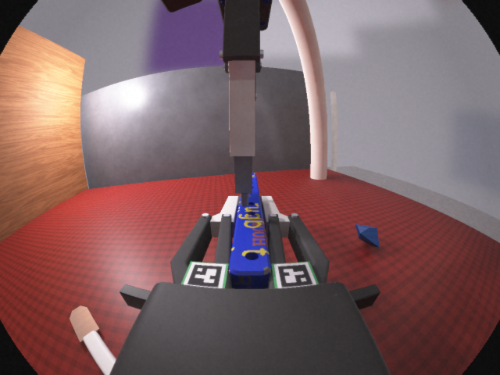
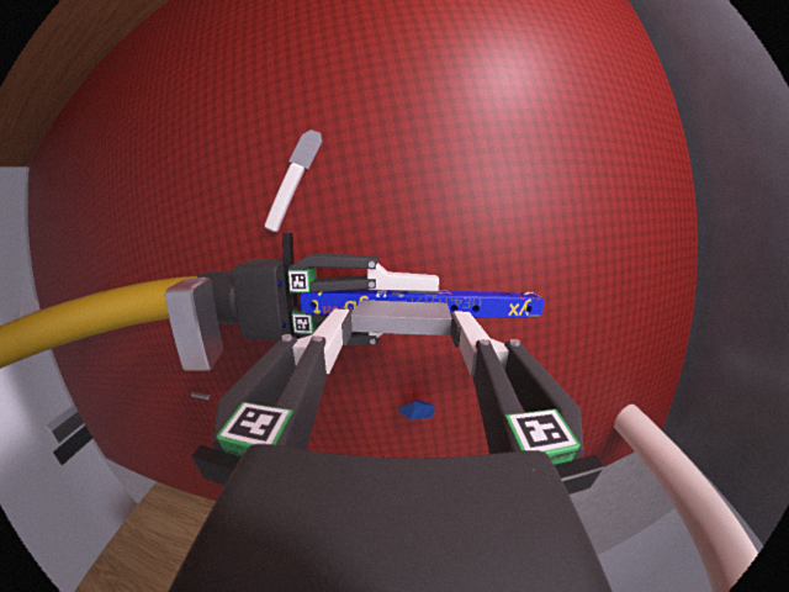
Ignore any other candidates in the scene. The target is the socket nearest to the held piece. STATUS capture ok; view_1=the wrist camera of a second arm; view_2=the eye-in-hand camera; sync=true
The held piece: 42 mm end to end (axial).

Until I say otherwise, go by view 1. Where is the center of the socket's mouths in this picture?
x=251, y=194
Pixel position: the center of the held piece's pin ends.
x=245, y=193
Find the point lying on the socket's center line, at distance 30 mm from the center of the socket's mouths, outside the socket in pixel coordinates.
x=251, y=160
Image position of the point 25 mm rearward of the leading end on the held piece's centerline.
x=244, y=162
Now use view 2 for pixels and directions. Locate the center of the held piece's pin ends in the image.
x=404, y=304
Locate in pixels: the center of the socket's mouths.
x=424, y=307
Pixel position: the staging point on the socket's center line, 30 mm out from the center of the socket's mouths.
x=427, y=322
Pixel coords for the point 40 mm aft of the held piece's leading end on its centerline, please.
x=401, y=324
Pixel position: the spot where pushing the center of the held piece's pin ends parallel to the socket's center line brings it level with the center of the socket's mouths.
x=404, y=301
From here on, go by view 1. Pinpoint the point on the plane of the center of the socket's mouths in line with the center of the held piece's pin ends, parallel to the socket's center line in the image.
x=245, y=200
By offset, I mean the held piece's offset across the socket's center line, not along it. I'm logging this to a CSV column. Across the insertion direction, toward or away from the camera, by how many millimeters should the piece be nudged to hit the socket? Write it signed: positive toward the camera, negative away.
-15
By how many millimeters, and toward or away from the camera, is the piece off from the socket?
15 mm toward the camera.
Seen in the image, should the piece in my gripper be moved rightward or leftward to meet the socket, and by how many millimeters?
Rightward, 5 mm
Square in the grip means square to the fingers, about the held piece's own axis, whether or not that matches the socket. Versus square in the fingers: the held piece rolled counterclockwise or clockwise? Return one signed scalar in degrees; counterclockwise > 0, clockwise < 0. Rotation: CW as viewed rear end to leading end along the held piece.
0
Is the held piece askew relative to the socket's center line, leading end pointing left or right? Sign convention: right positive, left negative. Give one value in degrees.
1
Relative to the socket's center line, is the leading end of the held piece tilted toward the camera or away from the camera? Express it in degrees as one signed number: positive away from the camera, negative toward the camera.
3
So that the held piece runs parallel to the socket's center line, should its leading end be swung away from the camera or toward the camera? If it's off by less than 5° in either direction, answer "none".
none
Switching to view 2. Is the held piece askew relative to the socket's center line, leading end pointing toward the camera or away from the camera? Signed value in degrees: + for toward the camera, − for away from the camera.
-1
